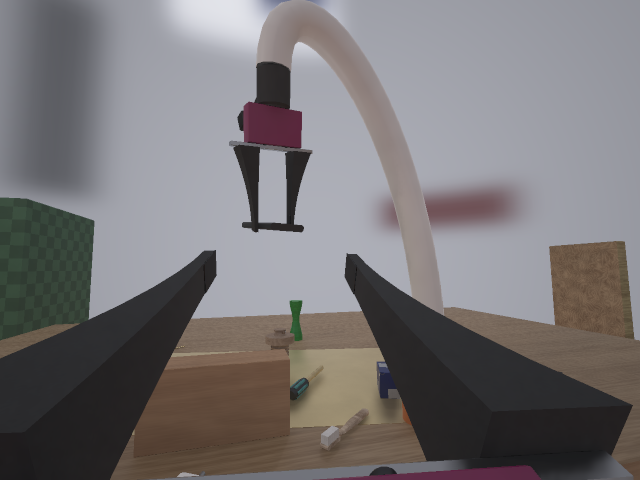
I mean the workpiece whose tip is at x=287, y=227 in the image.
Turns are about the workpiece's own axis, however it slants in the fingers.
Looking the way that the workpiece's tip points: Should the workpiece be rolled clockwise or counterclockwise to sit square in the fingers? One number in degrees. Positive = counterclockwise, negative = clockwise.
-6
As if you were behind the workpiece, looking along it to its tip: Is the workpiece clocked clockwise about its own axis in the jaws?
No
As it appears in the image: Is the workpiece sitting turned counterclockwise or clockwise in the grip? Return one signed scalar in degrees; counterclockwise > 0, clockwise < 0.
-6
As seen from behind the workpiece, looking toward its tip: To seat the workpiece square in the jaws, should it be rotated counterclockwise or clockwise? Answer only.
Clockwise
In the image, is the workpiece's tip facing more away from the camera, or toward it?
Toward
